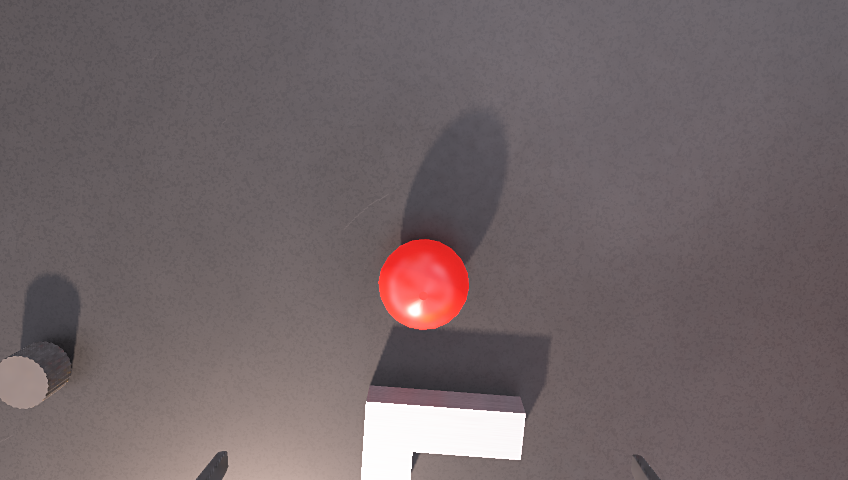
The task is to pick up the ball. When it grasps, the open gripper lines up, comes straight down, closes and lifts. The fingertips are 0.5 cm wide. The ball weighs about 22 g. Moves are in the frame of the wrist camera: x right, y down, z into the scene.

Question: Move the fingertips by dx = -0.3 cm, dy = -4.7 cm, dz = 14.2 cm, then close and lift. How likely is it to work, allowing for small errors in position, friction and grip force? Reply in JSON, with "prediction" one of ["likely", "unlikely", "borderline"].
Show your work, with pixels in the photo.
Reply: Open fingertips: (314, 250) and (525, 251)
Their height above the table: 2.6 cm
Way in: clear.
The fingers overlap it by 1.0 cm from their tips.
They meet a corner or a slope.
That's too steep for friction to hold.
Answer: {"prediction": "unlikely"}
